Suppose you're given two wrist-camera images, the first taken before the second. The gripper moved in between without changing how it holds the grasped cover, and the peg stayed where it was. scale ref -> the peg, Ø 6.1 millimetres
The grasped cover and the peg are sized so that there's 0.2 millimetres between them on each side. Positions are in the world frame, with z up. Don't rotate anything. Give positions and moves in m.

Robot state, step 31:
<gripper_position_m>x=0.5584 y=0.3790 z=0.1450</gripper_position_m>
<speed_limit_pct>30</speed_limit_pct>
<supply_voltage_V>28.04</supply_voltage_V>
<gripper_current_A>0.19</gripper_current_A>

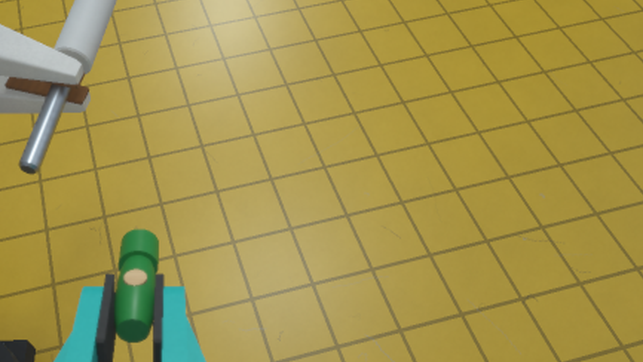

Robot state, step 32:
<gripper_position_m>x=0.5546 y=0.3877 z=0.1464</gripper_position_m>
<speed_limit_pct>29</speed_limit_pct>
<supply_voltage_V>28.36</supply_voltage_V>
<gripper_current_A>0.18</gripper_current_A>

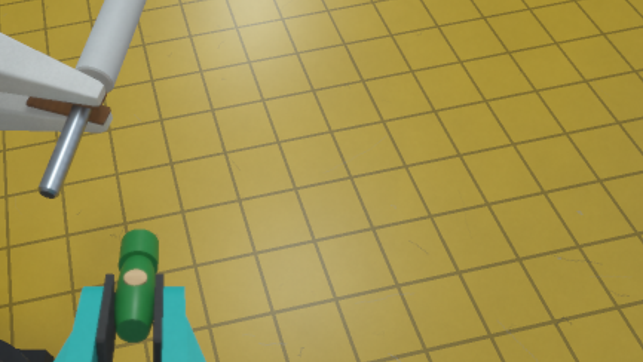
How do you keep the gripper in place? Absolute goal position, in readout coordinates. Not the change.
x=0.5546 y=0.3877 z=0.1464
